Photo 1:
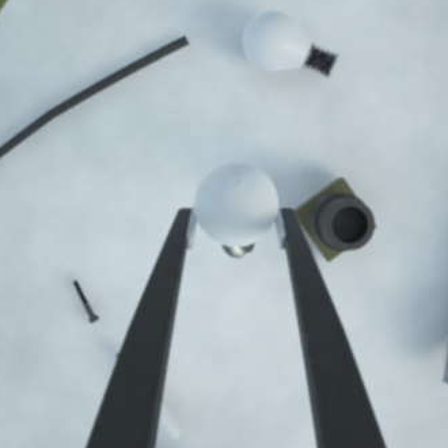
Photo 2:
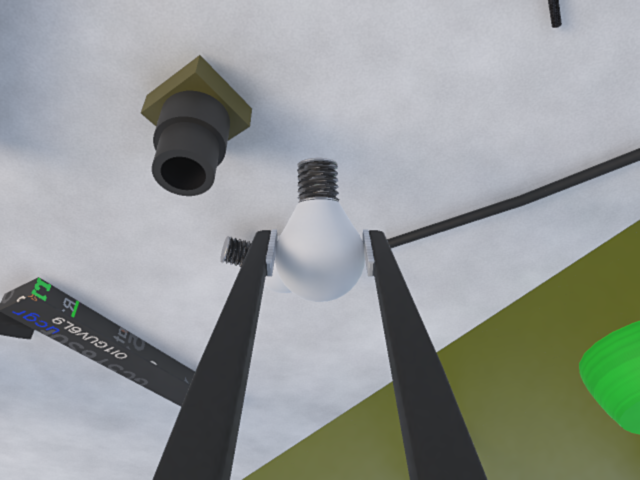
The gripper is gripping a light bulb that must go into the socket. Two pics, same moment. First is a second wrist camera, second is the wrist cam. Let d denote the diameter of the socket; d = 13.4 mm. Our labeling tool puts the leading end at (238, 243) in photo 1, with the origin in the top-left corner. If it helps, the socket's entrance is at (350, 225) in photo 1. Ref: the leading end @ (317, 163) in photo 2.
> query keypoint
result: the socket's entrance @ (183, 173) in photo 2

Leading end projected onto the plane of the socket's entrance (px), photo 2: (317, 156)
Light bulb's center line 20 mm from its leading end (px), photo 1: (236, 215)

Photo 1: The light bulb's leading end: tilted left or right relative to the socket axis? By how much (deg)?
1 degree right
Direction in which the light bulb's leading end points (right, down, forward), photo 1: [0.03, 0.48, 0.87]
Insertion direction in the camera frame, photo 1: [0.01, -0.06, 1.00]
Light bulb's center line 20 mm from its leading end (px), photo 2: (319, 232)
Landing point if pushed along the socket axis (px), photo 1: (238, 242)

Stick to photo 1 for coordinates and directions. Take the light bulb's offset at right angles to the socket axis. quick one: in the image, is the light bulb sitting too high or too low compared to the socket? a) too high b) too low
b

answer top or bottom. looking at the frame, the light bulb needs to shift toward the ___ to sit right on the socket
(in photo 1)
top
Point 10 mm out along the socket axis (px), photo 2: (178, 197)
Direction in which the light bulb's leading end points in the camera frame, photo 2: [-0.03, -0.99, 0.16]
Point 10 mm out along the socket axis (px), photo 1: (356, 227)

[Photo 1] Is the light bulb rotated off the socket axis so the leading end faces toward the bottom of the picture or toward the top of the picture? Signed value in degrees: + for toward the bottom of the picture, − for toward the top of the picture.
32

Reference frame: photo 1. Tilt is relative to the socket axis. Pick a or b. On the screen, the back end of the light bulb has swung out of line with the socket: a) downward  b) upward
b

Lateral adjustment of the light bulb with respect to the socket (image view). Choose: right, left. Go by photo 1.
Right
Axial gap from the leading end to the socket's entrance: 3.1 mm

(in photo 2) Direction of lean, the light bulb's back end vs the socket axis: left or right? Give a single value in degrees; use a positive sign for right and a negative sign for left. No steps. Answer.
7

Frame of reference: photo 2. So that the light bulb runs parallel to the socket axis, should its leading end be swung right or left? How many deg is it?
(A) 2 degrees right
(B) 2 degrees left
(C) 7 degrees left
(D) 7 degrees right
D
